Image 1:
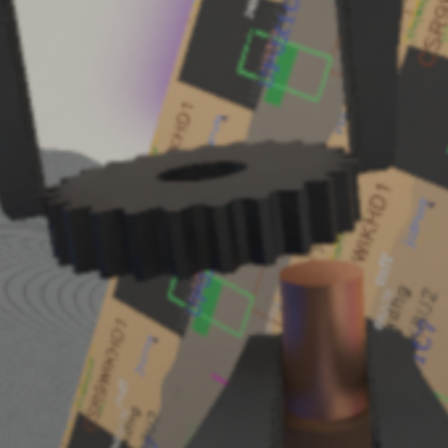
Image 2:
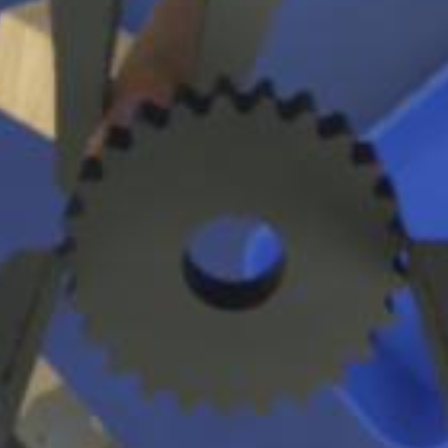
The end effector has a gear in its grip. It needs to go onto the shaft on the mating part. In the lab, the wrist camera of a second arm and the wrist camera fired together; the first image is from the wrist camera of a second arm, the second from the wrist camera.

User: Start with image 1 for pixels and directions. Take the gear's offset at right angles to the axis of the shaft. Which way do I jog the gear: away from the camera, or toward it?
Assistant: toward
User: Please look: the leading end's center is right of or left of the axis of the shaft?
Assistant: Left
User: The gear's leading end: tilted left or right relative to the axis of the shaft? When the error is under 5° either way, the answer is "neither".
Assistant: neither
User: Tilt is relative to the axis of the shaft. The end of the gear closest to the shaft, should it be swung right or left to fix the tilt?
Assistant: It should be swung left.
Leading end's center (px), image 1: [209, 230]
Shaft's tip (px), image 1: [321, 272]
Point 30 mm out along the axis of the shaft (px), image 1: [310, 32]
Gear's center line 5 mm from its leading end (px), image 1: [204, 193]
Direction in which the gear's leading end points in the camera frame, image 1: [0.10, 0.97, 0.24]
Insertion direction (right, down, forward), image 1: [0.04, 0.97, 0.24]
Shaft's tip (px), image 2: [126, 169]
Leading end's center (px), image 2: [234, 235]
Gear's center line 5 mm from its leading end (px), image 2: [233, 253]
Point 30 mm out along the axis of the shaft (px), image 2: [80, 276]
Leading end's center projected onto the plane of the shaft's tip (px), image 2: [236, 219]
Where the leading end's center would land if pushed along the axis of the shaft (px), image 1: [212, 266]
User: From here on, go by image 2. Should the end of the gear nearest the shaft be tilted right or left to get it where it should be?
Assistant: right
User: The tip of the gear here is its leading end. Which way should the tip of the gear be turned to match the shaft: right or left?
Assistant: Right
